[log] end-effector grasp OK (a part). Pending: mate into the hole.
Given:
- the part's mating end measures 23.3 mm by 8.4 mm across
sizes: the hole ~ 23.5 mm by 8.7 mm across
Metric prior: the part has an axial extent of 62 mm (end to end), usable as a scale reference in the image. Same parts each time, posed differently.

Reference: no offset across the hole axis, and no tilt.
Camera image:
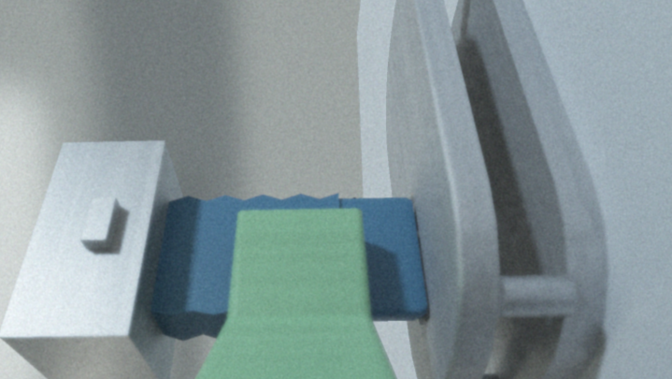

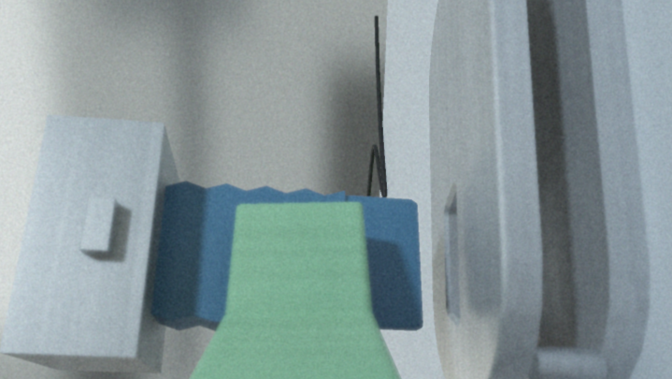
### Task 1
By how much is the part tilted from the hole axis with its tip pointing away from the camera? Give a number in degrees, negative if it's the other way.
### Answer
7

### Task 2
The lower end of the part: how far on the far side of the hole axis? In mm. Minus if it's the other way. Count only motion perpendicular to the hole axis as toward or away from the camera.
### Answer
0

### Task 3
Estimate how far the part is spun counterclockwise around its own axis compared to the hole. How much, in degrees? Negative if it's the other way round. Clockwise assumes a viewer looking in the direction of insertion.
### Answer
7
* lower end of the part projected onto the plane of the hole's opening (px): (450, 269)

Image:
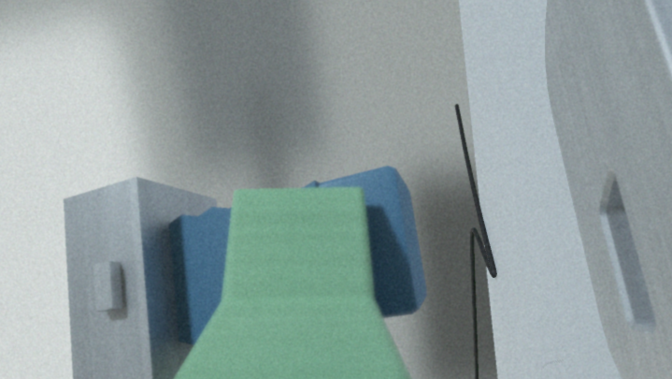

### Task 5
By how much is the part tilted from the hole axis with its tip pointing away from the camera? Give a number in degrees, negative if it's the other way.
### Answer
-14

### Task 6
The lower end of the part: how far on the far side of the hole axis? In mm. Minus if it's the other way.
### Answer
0

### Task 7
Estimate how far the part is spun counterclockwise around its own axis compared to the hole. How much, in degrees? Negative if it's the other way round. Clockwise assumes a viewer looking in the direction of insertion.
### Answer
-16
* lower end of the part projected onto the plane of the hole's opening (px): (617, 220)

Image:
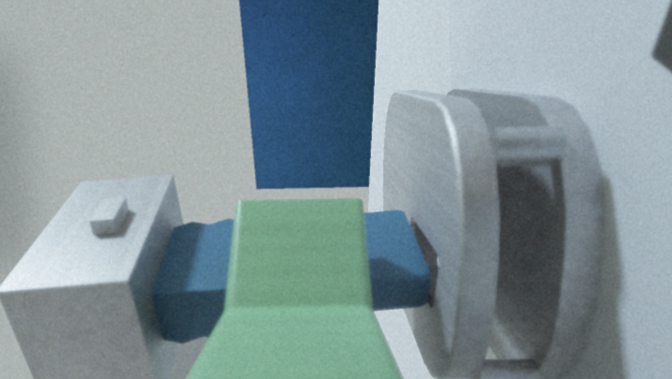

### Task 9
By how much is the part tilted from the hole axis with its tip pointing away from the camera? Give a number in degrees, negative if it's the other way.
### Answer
1

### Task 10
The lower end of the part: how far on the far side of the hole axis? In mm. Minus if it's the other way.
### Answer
2

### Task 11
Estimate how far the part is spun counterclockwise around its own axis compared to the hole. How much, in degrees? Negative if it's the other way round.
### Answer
-13
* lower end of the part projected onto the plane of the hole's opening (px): (419, 258)

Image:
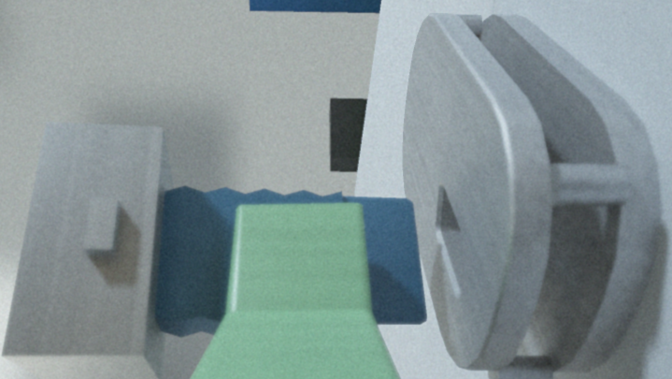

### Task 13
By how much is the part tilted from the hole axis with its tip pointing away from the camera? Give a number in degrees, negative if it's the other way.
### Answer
7

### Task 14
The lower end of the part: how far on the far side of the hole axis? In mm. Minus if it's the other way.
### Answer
5

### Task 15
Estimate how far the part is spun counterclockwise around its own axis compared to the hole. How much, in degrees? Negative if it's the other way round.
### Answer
-30
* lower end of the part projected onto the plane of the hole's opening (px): (442, 265)

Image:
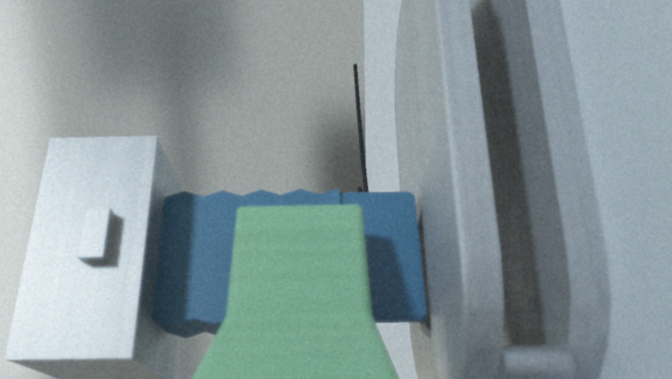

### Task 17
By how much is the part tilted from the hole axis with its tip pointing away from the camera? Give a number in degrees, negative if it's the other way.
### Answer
0

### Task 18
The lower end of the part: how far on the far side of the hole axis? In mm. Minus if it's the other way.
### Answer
-1

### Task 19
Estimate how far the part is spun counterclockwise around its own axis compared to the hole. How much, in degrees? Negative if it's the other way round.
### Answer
6
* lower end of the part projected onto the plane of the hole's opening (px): (422, 260)

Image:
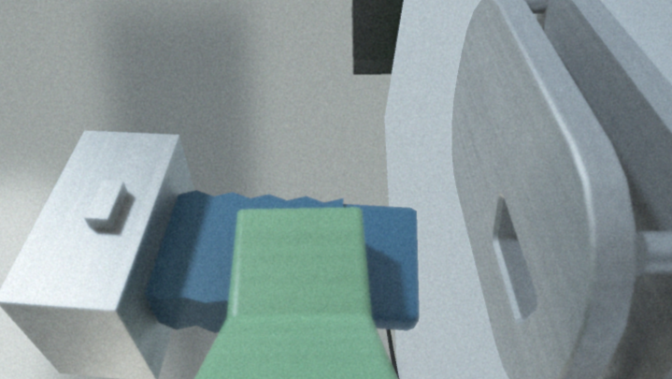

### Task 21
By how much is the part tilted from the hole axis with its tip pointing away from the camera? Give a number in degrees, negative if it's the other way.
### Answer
-3

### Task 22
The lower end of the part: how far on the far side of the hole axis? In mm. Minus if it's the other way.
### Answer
3

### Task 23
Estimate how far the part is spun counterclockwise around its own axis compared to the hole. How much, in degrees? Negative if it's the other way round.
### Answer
-6
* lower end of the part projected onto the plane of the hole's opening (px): (505, 273)

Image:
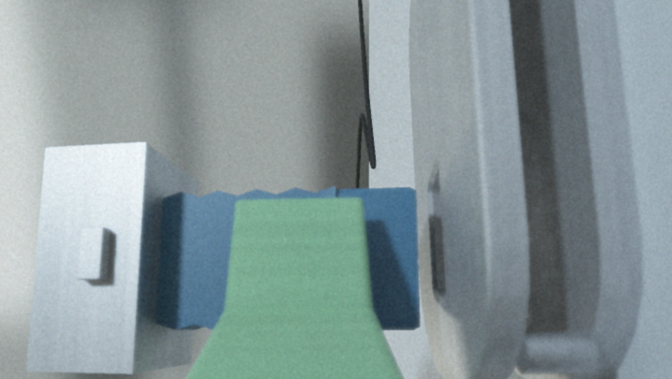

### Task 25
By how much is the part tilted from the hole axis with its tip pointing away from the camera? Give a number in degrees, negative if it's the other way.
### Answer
-8

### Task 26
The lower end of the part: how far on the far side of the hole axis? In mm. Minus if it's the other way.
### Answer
0

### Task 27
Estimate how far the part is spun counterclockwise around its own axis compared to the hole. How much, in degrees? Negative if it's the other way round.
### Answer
0
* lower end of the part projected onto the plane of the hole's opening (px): (436, 259)
